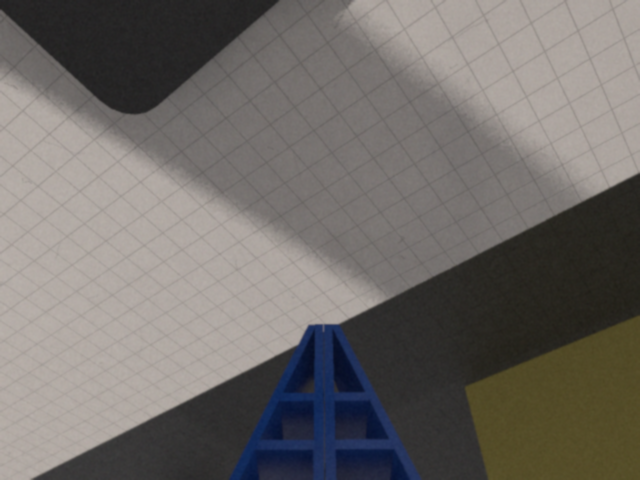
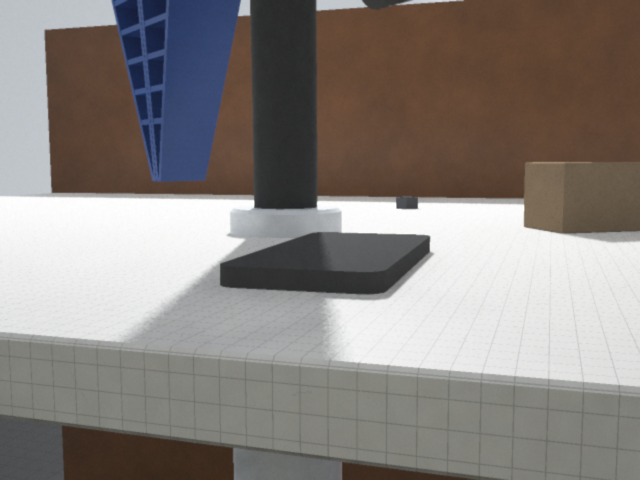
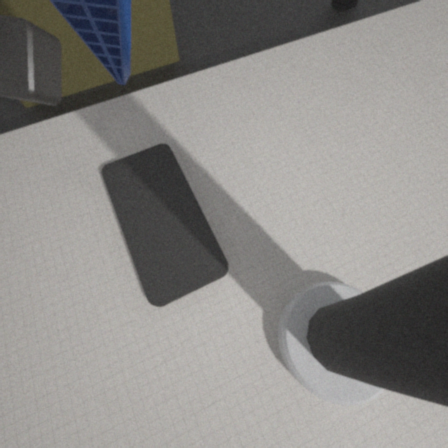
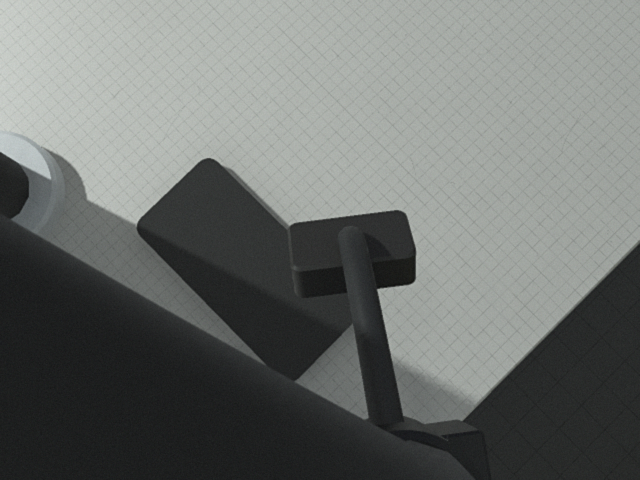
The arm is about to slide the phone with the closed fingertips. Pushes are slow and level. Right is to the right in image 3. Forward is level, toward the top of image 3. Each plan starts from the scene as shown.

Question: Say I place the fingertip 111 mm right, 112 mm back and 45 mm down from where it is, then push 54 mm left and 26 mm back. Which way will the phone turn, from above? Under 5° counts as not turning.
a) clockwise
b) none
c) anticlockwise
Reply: a

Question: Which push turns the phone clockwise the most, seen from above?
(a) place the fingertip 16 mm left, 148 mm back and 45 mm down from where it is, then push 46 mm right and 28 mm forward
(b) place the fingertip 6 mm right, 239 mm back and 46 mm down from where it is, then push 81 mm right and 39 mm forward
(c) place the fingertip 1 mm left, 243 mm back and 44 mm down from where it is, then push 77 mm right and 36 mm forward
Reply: (a)

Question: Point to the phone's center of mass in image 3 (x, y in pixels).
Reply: (161, 216)

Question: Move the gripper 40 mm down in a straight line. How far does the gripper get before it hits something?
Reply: All the way

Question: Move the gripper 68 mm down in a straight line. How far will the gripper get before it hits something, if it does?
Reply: About 50 mm

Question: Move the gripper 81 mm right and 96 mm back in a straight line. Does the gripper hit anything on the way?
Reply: No.
